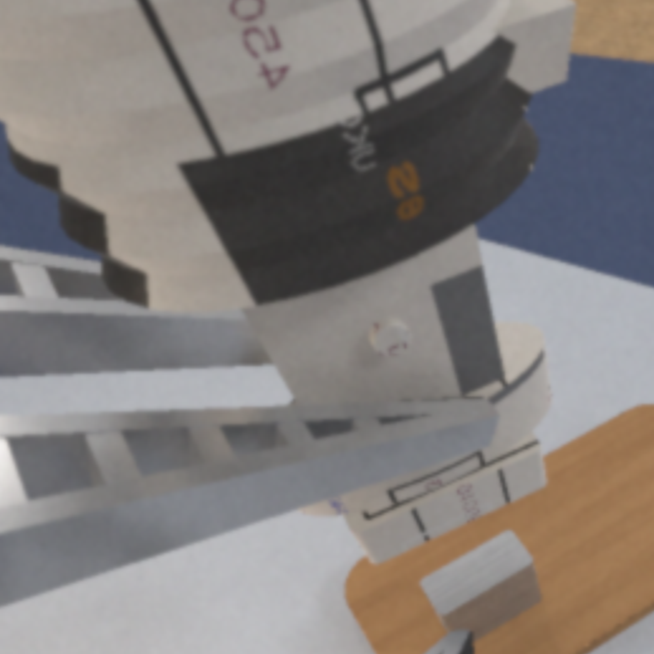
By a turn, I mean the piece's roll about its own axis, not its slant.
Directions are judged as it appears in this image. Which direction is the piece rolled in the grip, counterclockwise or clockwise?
clockwise
